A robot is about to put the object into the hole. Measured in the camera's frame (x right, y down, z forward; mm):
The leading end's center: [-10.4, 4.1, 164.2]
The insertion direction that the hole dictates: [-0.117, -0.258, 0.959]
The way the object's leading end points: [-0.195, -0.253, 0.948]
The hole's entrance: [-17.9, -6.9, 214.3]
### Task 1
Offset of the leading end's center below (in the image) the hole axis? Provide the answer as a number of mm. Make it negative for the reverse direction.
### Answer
-2.4
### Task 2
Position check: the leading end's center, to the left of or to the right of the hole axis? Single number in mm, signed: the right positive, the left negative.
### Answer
1.4
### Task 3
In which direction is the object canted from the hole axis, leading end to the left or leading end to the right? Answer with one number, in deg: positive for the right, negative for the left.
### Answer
-5
